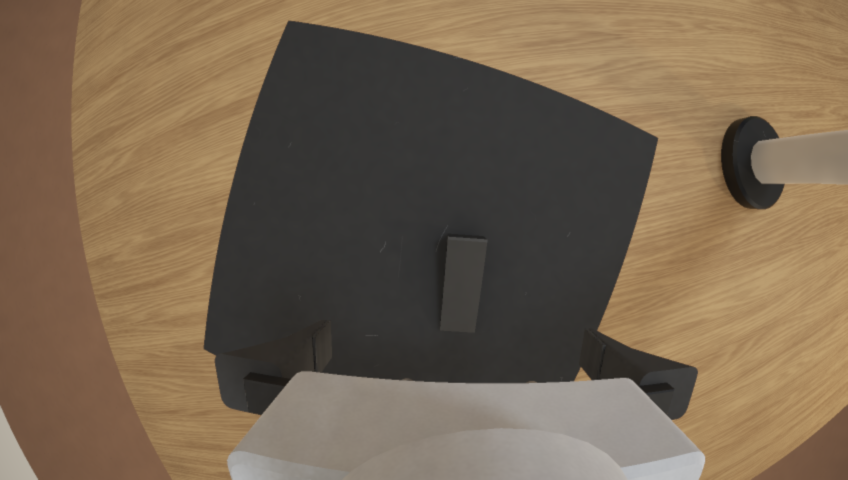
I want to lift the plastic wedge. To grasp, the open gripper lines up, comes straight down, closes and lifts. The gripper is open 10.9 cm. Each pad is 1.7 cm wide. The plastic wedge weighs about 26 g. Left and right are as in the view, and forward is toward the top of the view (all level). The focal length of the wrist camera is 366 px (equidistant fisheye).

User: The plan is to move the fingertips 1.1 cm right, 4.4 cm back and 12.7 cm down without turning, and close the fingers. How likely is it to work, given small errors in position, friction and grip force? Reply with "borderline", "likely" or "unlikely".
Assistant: borderline

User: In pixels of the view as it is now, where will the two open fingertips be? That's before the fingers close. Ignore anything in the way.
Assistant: (394, 332) and (531, 336)
